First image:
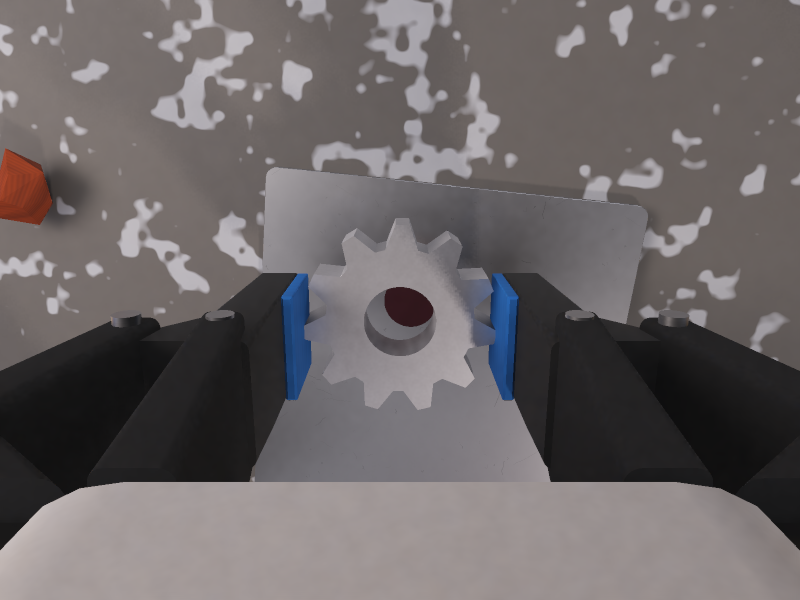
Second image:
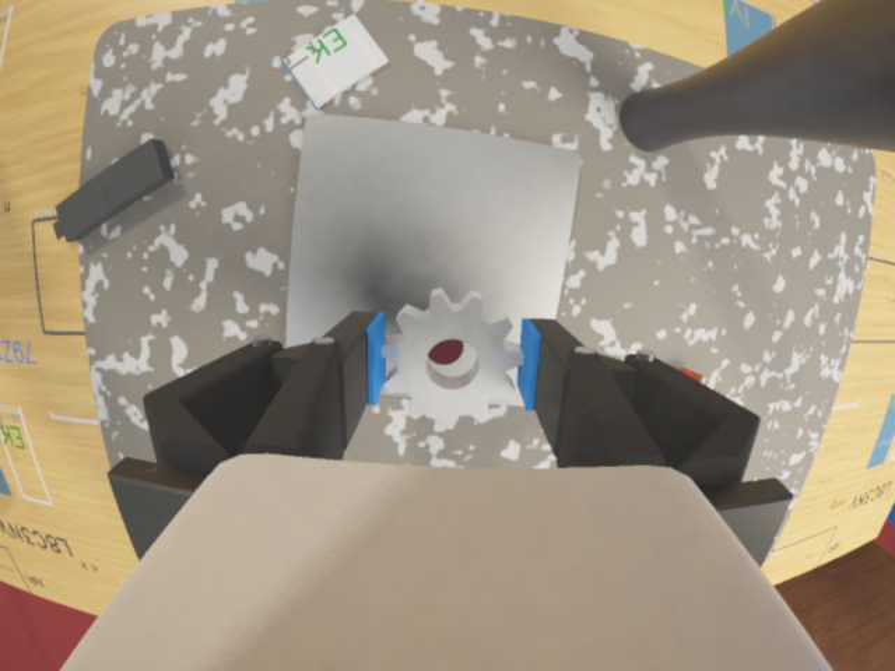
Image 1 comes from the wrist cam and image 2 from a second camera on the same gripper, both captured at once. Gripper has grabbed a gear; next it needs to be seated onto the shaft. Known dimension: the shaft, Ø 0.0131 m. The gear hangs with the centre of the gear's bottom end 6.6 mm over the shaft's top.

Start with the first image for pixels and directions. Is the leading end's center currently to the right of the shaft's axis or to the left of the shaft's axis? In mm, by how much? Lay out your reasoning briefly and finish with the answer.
Leading end at (400, 308), shaft at (410, 301)
Gap along the axis ≈ 6.6 mm
Pushed straight on, it lands at (402, 300)
Its miss has a component of 7.2 px left
Scale that way ≈ 4.01 px/mm
Offset = 7.2 / 4.01 = 1.8 mm
So: 1.8 mm left
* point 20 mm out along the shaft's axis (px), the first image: (401, 325)
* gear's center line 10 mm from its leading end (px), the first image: (400, 320)
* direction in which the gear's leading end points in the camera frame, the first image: [0.00, -0.26, 0.96]
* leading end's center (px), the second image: (452, 353)
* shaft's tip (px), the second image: (444, 346)
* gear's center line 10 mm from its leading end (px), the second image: (452, 363)
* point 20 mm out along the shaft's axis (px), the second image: (450, 366)
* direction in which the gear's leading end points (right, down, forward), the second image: [0.00, -0.26, 0.96]
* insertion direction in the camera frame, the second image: [-0.11, -0.27, 0.96]
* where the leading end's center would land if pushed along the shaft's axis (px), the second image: (450, 347)
